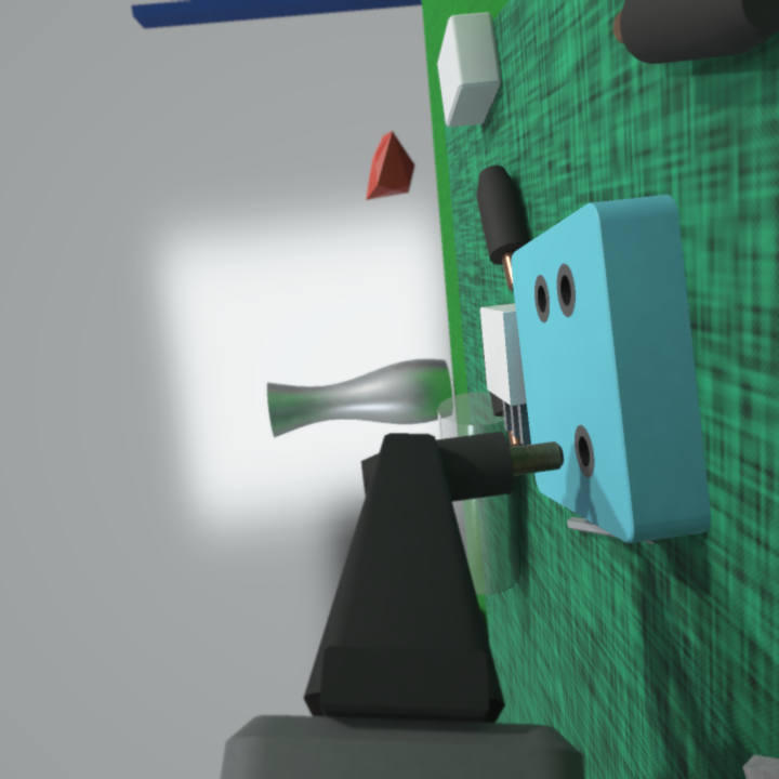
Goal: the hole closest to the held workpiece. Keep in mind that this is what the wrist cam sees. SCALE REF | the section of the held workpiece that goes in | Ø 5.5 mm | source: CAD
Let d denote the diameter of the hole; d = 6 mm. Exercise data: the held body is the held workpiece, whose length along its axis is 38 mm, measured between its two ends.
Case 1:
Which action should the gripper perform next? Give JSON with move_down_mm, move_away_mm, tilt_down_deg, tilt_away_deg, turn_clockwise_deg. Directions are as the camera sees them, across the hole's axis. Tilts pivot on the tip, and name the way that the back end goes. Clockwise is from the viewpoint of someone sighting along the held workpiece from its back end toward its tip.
{"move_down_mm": -0.1, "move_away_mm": -0.2, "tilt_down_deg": 0, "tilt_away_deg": 0, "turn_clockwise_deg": 0}
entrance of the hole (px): (584, 451)
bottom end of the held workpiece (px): (560, 454)
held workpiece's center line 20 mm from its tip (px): (458, 468)
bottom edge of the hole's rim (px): (586, 466)
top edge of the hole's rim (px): (581, 436)
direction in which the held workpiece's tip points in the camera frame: [0.99, -0.12, 0.07]
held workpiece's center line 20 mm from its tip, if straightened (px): (458, 468)
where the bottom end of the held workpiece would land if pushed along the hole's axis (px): (583, 451)
